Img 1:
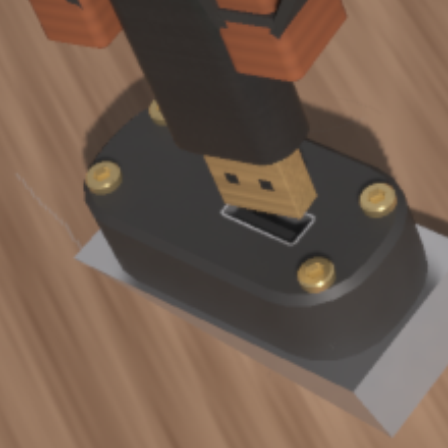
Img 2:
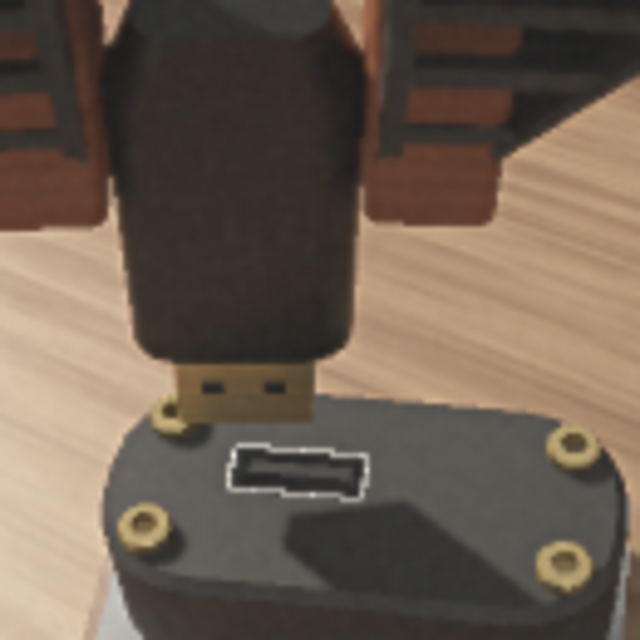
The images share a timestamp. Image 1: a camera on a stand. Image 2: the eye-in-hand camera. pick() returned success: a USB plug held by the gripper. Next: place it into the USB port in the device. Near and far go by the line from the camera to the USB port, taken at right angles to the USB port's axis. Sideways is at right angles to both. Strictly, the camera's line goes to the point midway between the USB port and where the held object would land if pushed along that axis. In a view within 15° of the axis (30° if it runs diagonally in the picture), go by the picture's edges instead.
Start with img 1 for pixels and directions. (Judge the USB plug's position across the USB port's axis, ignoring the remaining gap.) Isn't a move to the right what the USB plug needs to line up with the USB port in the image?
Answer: No
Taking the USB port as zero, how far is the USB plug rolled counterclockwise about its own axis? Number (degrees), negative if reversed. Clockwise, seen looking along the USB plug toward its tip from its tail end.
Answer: +9
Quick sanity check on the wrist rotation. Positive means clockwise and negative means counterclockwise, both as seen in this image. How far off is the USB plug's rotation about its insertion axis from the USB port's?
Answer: -9°
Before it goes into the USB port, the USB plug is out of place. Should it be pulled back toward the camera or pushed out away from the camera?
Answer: Pushed out
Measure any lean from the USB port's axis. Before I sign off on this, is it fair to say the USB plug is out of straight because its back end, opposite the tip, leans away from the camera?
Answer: Yes
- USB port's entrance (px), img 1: x=267, y=215
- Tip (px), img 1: x=271, y=200
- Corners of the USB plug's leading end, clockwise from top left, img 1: x=242, y=180, x=318, y=195, x=301, y=220, x=224, y=204
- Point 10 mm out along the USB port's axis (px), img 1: x=246, y=168
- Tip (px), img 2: x=246, y=405
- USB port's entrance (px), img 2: x=297, y=471
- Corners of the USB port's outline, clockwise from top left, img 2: x=237, y=447, x=367, y=457, x=360, y=497, x=228, y=486
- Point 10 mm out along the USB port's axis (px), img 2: x=289, y=401
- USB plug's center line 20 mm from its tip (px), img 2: x=240, y=258
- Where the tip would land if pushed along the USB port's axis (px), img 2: x=254, y=456
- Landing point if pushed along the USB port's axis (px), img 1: x=286, y=234
